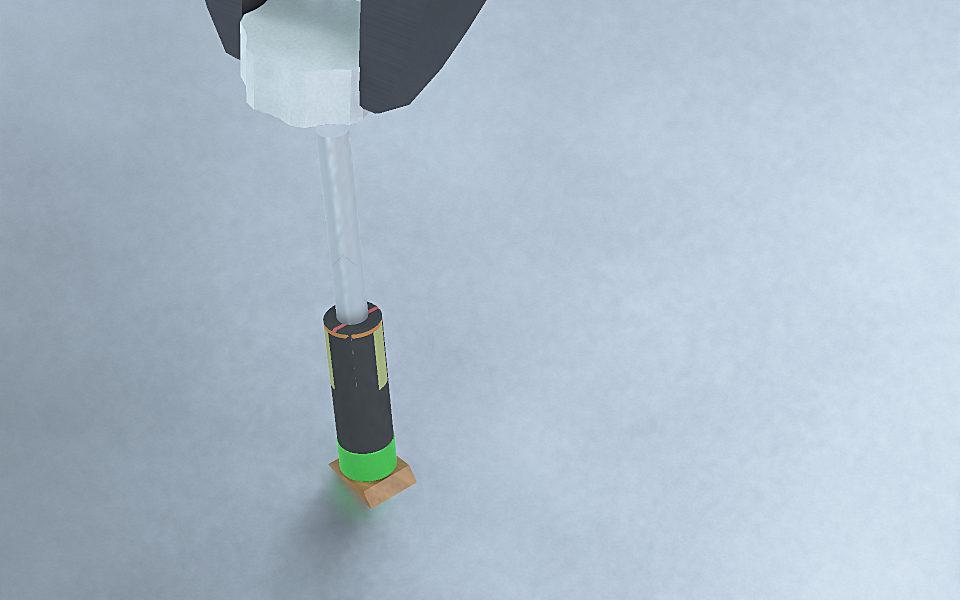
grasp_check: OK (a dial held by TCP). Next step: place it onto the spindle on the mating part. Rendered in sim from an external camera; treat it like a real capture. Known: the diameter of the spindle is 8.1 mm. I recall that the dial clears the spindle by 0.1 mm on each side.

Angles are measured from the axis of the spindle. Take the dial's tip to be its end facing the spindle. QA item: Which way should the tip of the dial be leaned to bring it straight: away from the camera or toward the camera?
The tip should be leaned 6° toward the camera.
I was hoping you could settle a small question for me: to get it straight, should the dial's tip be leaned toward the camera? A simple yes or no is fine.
Yes
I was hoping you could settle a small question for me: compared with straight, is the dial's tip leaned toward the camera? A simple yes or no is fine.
No
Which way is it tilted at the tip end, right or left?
left
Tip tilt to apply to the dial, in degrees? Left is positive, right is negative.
-6°
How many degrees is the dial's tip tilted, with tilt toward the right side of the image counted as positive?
-6°
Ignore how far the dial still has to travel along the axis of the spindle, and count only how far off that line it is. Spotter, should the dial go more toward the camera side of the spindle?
No
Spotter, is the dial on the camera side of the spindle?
Yes
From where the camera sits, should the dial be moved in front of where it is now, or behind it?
behind
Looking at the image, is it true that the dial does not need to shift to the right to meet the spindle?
No
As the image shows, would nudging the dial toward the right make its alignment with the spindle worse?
No
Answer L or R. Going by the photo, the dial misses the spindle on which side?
L
